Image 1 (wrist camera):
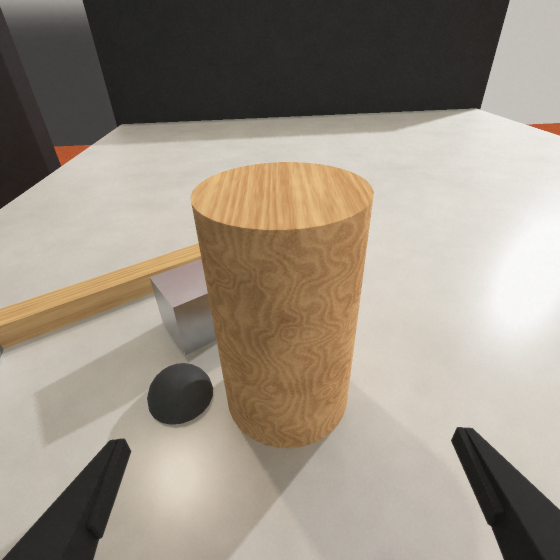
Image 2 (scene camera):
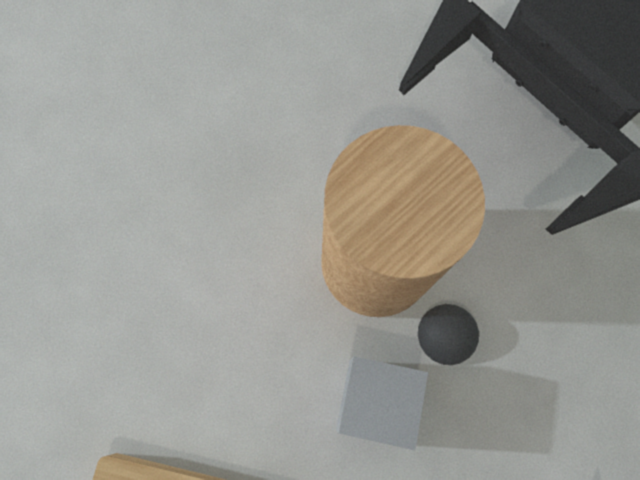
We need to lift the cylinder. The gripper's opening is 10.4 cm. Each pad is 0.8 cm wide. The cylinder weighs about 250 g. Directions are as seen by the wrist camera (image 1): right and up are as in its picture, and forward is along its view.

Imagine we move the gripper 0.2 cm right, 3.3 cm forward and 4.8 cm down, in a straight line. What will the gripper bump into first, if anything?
The table
